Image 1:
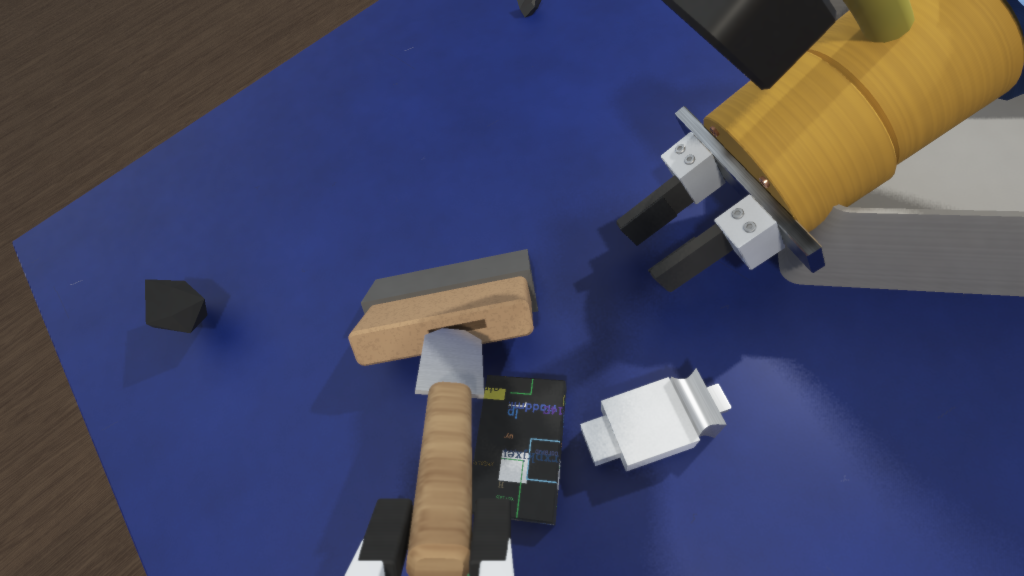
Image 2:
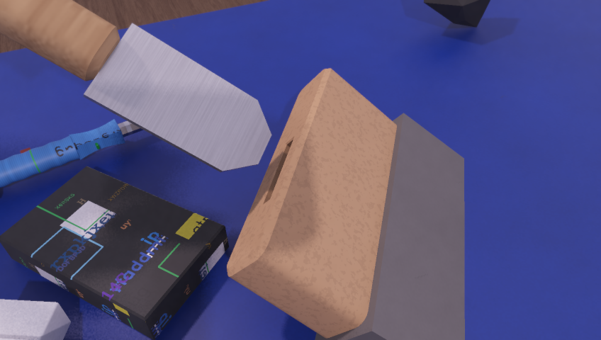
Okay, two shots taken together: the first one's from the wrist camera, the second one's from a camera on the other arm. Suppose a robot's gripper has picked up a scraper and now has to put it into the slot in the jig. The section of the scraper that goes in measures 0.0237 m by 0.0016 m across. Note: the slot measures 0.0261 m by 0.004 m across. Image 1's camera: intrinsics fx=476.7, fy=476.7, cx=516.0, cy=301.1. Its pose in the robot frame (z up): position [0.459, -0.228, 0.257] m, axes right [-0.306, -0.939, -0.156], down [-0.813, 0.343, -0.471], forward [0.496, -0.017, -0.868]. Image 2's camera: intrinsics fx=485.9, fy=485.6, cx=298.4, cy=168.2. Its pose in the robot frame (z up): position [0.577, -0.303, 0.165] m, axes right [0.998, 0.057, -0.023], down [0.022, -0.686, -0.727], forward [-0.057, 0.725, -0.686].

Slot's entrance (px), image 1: (457, 329)
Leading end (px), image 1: (453, 330)
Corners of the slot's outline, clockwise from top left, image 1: (428, 330), (484, 319), (486, 327), (430, 338)
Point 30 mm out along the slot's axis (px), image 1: (448, 361)
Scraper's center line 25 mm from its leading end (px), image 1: (451, 361)
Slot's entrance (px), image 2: (278, 169)
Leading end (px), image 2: (264, 149)
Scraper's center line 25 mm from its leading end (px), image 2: (184, 102)
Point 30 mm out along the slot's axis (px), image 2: (191, 104)
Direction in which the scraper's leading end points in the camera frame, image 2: [0.83, 0.48, 0.28]
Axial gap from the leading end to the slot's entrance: 7.1 mm
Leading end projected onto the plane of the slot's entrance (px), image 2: (284, 164)
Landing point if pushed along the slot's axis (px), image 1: (455, 323)
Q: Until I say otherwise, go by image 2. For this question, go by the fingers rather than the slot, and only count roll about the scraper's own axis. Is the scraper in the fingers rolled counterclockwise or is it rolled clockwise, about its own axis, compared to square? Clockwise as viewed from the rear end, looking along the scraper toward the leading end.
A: Clockwise
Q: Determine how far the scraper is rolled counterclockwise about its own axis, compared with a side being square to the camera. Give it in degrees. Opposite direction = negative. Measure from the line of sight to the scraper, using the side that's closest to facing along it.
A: 25
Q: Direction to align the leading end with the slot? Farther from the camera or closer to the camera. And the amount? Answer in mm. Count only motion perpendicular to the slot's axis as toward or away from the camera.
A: 2.0 mm farther
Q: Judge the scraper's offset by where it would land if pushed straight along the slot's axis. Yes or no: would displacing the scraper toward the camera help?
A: No
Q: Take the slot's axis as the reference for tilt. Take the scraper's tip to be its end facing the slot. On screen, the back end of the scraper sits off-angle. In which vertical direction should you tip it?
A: Up
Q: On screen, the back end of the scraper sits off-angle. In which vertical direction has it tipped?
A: Down
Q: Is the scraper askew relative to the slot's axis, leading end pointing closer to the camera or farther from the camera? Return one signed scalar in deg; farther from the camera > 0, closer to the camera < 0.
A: -1
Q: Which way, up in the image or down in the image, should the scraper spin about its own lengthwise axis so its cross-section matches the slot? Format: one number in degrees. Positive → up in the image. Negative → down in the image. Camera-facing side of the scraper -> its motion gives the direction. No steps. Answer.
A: 20
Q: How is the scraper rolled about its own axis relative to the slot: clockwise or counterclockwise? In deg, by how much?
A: 20 deg clockwise
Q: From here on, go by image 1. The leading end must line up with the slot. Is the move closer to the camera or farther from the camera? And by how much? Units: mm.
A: 2.5 mm farther
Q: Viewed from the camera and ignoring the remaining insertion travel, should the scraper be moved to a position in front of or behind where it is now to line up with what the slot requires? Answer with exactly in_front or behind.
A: behind
